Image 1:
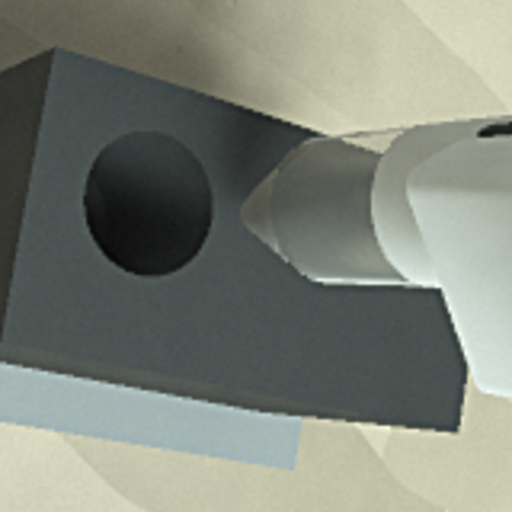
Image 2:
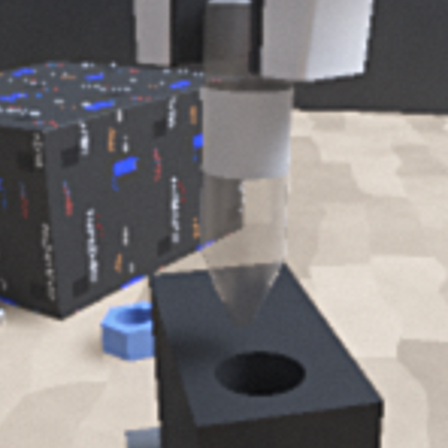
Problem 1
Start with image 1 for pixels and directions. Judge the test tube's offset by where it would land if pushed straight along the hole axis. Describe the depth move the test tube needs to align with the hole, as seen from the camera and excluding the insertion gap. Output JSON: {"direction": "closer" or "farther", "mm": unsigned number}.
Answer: {"direction": "closer", "mm": 11.4}

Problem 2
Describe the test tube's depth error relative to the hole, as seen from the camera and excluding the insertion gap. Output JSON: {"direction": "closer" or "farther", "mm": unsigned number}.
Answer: {"direction": "farther", "mm": 11.4}

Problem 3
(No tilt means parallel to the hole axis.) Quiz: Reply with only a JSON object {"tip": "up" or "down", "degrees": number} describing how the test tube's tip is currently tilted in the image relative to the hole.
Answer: {"tip": "up", "degrees": 2.5}

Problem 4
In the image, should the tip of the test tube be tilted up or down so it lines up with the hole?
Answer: down

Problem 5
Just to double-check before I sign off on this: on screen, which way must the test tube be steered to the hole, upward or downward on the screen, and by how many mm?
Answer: Upward, 3.1 mm

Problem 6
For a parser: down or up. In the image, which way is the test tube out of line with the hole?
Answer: down
